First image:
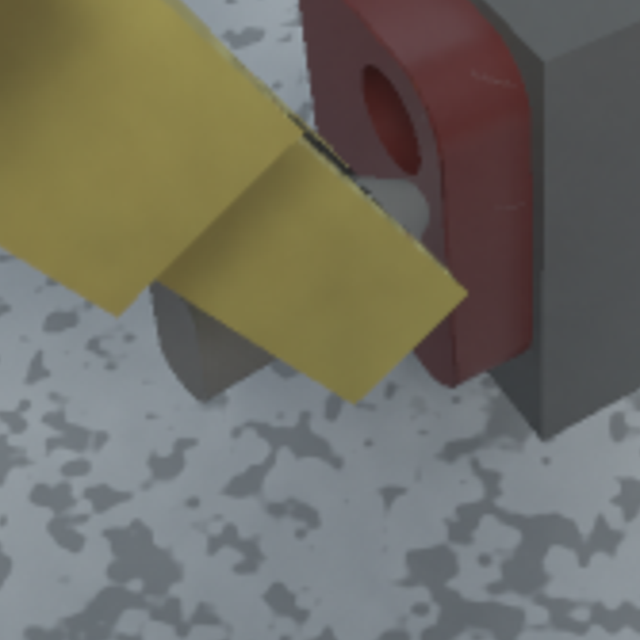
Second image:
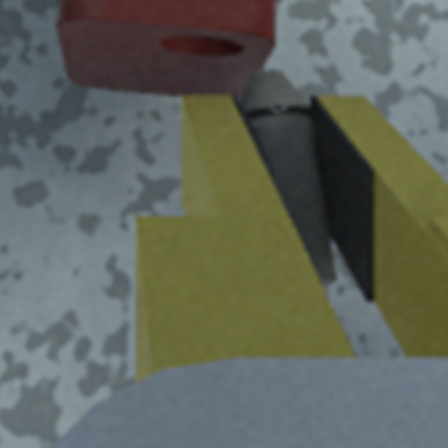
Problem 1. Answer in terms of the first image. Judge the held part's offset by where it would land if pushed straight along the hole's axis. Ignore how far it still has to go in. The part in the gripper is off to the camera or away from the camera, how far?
To the camera, 6.1 mm.

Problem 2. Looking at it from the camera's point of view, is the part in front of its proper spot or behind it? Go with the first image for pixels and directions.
front

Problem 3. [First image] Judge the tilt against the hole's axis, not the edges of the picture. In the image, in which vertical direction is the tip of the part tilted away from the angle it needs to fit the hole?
Up

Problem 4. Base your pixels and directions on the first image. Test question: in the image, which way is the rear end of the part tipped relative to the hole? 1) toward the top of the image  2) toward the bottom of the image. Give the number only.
2

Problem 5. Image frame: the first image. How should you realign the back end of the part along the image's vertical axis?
Tilt it up

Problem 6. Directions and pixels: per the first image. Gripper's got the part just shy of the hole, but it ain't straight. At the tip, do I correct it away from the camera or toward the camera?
Toward

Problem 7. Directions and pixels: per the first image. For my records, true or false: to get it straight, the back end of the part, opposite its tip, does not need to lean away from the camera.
False

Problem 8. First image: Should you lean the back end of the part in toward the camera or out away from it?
away

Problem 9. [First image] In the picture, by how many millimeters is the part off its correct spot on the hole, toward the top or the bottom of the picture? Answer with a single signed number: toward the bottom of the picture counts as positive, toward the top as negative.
+10.9 mm

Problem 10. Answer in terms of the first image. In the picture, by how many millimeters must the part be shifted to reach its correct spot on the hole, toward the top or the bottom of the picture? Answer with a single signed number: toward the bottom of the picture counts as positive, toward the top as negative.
-10.9 mm
